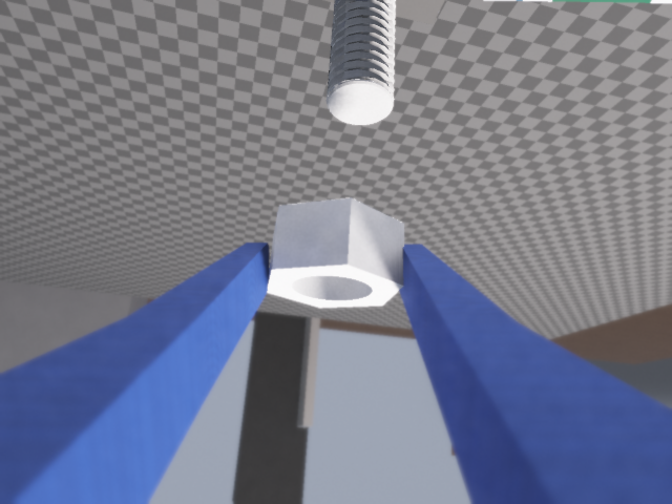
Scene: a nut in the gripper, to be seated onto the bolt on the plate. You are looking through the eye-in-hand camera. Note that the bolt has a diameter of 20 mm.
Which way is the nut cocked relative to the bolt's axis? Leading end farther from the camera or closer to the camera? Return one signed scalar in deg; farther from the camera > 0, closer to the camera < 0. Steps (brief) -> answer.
If it were straight, the nut would be seen about 65° from end-on
It's seen about 65° from end-on
Its back end leans 65 - 65 = 0°
=> 0
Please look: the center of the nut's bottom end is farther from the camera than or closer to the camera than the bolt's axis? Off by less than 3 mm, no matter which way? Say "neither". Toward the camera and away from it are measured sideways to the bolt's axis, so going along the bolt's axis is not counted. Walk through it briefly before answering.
Leading end at [335, 228], bolt at [359, 105]
Gap along the axis ≈ 37.1 mm
Pushed straight on, it lands at [343, 114]
Its miss has a component of 10.2 px farther from the camera
Scale that way ≈ 2.21 px/mm
Offset = 10.2 / 2.21 = 4.6 mm
=> farther
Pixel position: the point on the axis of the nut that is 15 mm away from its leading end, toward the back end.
[332, 281]
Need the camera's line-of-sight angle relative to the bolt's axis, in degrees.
51°
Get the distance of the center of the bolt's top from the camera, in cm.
14.6 cm
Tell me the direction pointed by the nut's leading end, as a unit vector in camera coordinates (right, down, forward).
[0.06, -0.93, 0.37]
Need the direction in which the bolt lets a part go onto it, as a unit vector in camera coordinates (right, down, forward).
[0.06, -0.93, 0.37]
